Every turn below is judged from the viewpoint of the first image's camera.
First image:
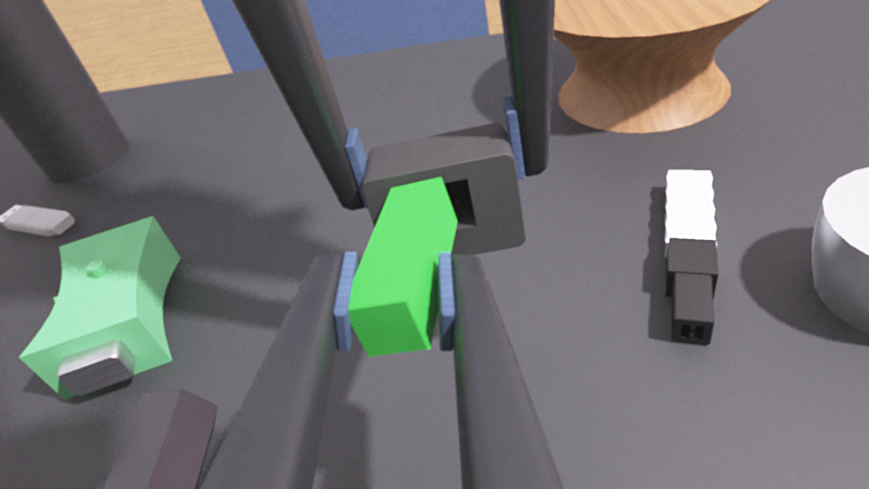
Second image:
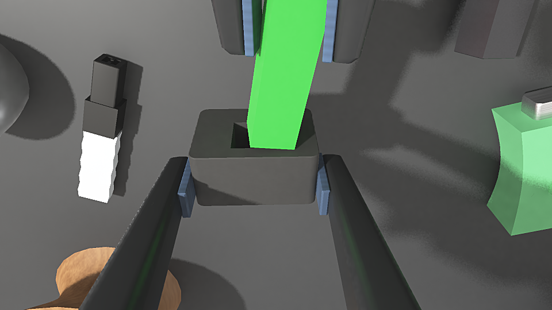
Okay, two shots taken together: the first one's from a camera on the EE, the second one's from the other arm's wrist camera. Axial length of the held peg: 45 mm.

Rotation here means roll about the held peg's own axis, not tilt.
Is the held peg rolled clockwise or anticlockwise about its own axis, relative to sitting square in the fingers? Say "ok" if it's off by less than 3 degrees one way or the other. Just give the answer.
Anticlockwise
